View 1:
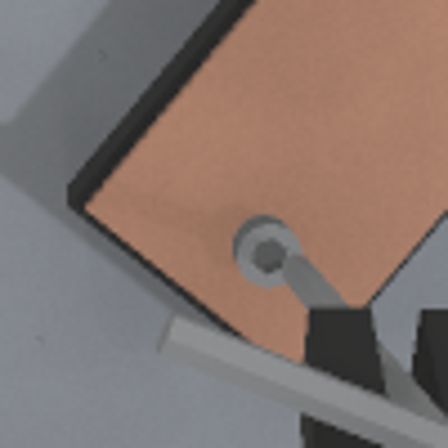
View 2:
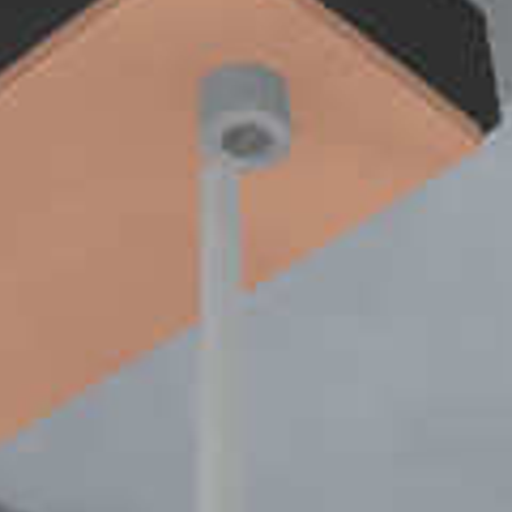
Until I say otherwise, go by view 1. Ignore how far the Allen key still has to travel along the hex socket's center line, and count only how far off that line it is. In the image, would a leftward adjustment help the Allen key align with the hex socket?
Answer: Yes

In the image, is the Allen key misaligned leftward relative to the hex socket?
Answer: No

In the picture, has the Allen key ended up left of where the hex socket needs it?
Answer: No
